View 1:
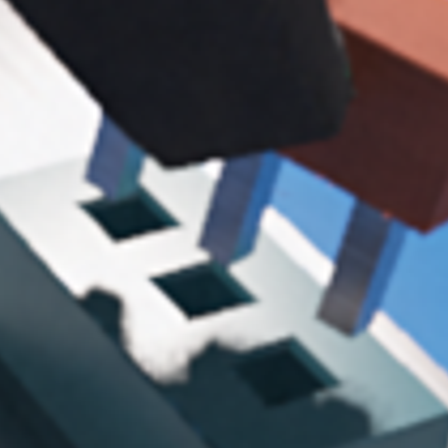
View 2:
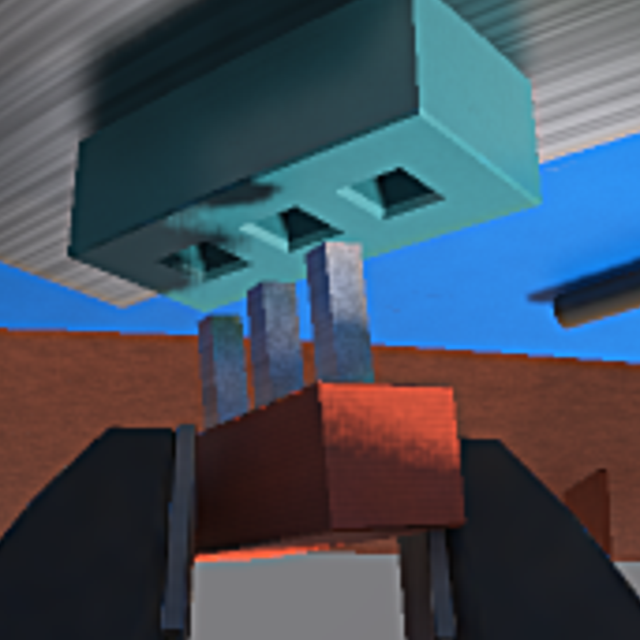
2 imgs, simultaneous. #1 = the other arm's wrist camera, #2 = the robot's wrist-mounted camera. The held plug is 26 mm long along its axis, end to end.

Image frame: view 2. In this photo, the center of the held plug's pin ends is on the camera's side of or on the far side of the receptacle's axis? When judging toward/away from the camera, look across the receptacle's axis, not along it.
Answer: far side

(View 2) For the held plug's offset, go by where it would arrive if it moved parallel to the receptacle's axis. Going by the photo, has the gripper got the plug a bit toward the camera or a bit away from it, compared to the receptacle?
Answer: A bit away from the camera, 1.5 mm.
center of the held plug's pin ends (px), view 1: (223,251)
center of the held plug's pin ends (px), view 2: (270,287)
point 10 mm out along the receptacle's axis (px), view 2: (290,323)
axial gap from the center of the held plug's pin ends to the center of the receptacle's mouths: 5.6 mm
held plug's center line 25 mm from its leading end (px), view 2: (291,541)
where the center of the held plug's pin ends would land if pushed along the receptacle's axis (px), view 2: (271,236)
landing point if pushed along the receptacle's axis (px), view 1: (215,306)
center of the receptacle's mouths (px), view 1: (201,289)
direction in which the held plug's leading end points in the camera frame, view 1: [-0.20, 0.78, 0.59]

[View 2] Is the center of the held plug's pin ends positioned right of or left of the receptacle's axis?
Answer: left

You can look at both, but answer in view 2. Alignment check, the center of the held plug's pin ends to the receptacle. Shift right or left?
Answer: right
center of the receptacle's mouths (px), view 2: (291,230)

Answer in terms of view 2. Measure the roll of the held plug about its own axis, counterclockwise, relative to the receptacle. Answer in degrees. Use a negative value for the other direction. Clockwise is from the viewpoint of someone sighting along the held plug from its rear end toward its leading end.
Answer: 21

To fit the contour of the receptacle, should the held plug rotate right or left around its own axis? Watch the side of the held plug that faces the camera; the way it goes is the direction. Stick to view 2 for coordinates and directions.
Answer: right

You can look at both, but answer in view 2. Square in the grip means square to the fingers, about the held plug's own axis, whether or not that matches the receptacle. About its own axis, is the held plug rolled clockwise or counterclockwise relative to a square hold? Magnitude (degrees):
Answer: clockwise, 25°

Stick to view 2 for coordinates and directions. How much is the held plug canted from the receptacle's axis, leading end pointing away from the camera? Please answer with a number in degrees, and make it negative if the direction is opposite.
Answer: -7

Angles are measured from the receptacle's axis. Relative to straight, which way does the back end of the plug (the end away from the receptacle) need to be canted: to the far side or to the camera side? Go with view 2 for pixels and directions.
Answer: Camera side
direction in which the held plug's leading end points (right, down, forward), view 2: [-0.07, -0.99, 0.11]
